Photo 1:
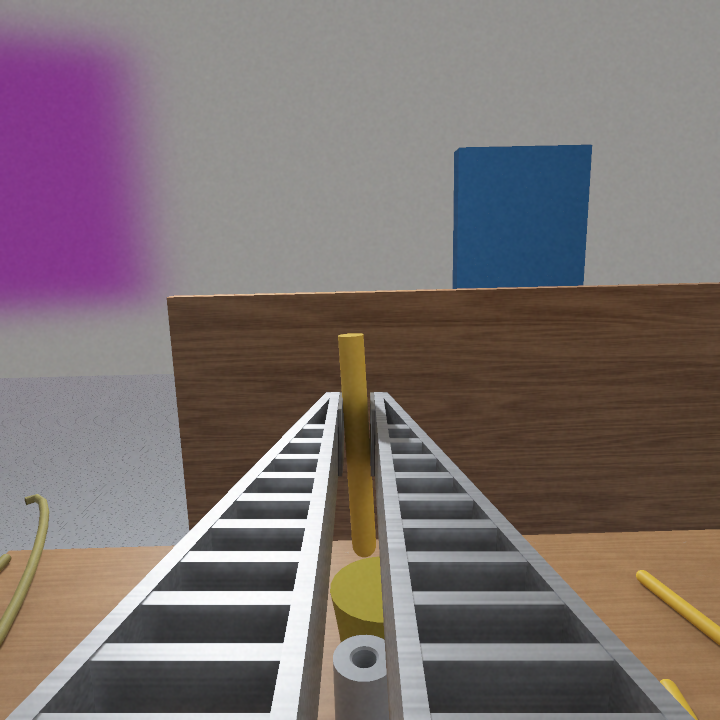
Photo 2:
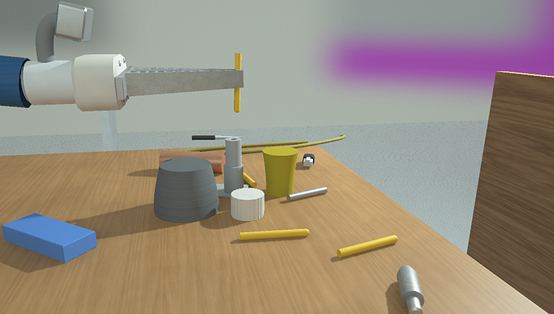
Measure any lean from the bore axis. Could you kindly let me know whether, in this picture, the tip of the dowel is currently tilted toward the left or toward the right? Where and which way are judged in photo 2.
The tip is tilted toward the left.
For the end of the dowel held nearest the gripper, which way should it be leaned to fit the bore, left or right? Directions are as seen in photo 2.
left
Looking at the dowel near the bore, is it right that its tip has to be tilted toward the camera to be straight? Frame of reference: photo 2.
No
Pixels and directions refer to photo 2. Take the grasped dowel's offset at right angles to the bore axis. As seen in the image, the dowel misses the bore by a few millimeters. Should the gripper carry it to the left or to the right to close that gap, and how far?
To the left, 4.0 mm
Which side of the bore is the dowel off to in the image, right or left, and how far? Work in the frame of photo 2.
Right, 4.0 mm
